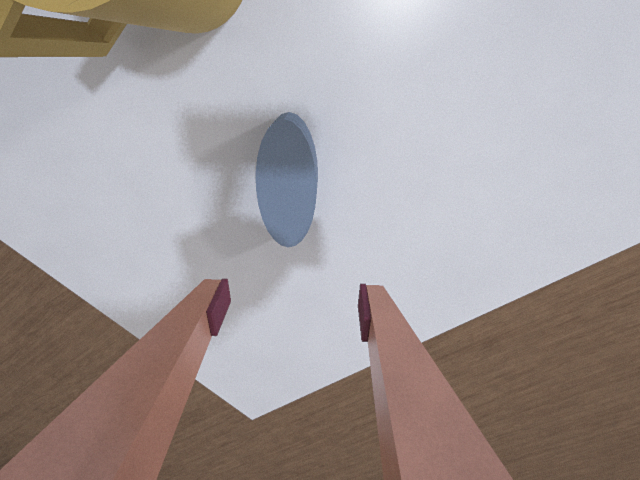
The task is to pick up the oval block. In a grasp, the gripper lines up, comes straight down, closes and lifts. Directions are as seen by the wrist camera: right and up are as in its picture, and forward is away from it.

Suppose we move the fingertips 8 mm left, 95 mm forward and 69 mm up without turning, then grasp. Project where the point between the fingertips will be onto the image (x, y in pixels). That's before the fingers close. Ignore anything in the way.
(294, 163)

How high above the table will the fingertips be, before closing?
8 mm

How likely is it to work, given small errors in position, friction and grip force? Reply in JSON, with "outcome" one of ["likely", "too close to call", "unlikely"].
{"outcome": "too close to call"}

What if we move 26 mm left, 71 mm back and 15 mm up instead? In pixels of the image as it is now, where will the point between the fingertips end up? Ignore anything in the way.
(66, 262)

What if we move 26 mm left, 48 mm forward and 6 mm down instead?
(249, 288)
